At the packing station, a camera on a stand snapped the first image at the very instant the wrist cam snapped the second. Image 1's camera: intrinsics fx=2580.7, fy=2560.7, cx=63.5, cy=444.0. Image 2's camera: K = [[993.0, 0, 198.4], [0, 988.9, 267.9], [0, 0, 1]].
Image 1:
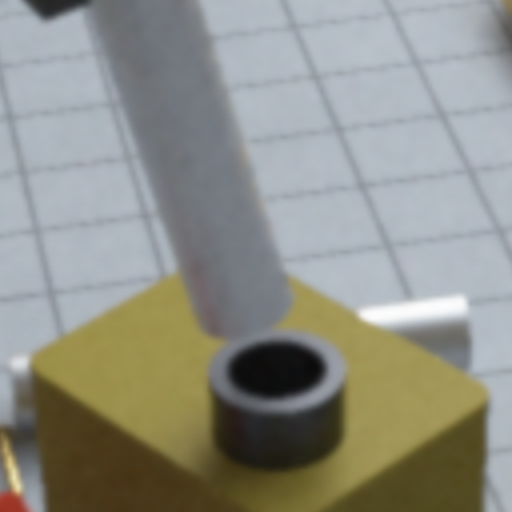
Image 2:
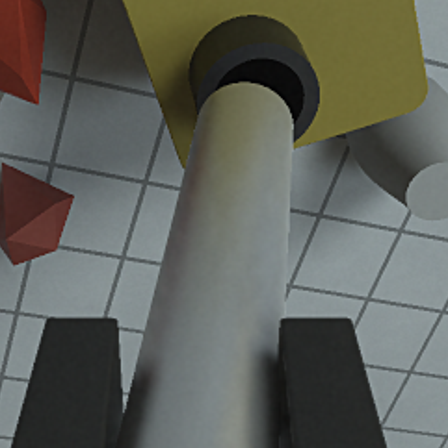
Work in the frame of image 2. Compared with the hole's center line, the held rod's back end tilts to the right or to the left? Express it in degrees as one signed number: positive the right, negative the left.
-10
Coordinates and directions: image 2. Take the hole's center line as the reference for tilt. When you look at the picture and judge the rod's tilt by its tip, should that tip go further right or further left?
The tip should go further left.
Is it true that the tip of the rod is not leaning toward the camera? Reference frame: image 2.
Yes
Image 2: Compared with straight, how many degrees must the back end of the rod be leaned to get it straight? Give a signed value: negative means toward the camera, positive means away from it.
+8°
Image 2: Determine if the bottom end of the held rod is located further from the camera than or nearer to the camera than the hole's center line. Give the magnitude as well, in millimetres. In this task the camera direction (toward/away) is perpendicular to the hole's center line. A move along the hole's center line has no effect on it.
3.3 mm nearer
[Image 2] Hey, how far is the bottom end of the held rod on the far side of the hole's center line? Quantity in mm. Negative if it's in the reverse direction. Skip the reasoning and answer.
-3.3
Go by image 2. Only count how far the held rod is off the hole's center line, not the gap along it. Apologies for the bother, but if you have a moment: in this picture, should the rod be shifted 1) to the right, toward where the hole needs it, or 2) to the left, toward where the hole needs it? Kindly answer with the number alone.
1
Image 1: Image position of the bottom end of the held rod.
(244, 307)
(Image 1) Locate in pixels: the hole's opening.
(276, 369)
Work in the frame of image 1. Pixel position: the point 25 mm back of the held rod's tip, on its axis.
(205, 189)
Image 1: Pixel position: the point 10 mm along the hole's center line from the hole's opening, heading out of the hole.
(275, 322)
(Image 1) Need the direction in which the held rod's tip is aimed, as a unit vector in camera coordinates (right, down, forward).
[0.29, 0.73, 0.62]
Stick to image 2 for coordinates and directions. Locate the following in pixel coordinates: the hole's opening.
(258, 101)
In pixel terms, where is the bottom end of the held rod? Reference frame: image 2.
(244, 127)
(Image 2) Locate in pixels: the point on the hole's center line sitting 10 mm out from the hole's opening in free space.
(267, 126)
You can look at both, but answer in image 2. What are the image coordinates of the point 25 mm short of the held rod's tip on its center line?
(235, 195)
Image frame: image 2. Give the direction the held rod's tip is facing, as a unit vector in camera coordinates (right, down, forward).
[0.10, -0.53, 0.84]
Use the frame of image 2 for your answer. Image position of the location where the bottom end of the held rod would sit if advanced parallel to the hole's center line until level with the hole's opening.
(233, 93)
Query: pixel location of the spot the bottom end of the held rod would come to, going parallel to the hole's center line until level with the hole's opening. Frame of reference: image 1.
(246, 371)
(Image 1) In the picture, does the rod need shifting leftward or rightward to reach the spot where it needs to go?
It needs shifting rightward.
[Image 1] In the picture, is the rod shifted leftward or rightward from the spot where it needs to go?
It's shifted leftward.
